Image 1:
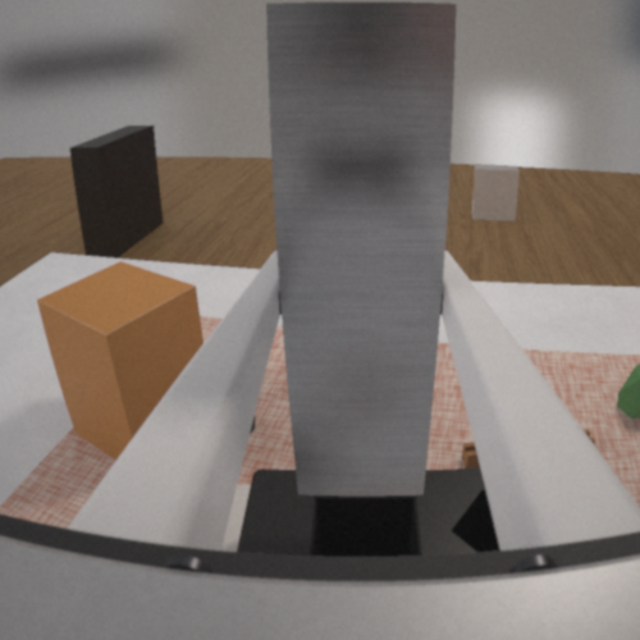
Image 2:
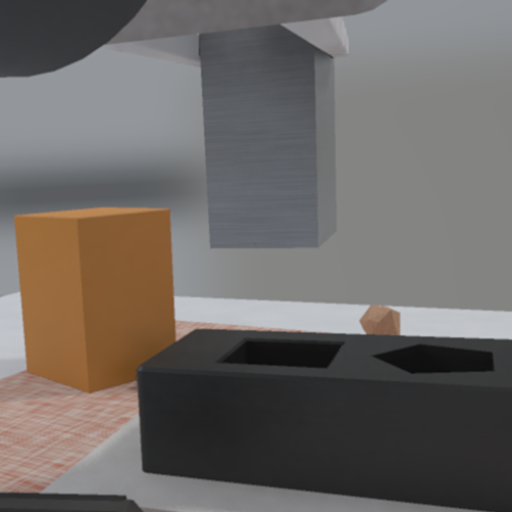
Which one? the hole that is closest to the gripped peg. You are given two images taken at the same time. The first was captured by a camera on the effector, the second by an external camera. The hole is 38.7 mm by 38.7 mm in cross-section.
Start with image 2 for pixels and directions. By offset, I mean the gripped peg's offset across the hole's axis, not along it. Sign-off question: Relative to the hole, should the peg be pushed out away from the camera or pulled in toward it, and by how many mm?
In toward the camera, 1 mm

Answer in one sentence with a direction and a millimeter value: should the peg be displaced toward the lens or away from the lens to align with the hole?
It should be displaced 1 mm toward the lens.

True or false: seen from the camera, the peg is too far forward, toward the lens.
False

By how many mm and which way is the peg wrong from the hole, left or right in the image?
2 mm left

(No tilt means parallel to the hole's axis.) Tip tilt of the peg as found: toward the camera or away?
As found, the tip is tilted 3° away from the camera.

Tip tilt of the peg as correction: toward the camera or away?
As correction, the tip should be tilted 3° toward the camera.
